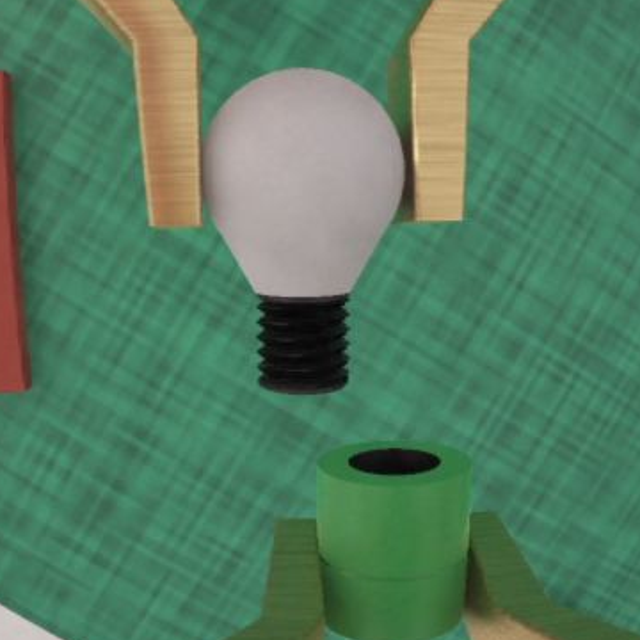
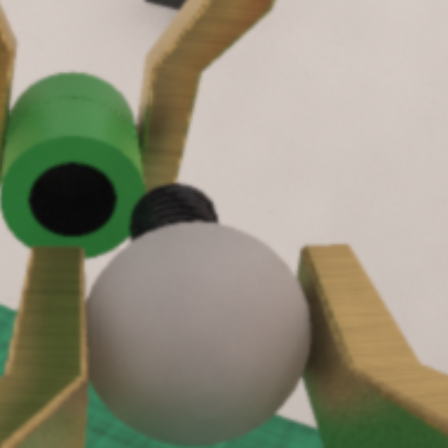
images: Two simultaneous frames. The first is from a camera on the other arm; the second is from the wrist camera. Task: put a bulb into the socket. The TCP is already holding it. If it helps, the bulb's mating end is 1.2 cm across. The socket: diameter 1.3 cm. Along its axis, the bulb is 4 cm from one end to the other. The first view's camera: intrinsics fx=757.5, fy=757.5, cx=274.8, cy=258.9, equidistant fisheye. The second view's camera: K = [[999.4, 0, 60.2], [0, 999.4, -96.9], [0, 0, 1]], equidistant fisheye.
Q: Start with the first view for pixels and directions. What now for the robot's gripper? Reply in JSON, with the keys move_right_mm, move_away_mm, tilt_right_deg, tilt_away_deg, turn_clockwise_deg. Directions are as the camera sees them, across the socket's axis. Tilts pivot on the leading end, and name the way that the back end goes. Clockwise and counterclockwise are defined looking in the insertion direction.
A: {"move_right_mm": 12.1, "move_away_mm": 6.8, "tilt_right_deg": -1, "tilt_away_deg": 3, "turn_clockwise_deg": 0}
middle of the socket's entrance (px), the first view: [394, 461]
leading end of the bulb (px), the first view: [303, 384]
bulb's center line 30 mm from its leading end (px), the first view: [301, 146]
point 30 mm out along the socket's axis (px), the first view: [394, 244]
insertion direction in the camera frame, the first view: [0.02, 1.00, 0.03]
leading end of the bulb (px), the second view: [172, 219]
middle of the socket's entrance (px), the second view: [72, 200]
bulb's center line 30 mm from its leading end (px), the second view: [198, 349]
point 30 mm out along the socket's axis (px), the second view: [74, 323]
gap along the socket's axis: 12.5 mm
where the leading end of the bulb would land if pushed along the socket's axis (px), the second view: [164, 175]
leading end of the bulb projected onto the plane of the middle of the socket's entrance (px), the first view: [304, 476]
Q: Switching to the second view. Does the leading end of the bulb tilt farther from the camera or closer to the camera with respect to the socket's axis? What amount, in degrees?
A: farther, 3 deg
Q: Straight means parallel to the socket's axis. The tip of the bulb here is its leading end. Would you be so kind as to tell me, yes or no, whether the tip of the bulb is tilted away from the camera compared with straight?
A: Yes
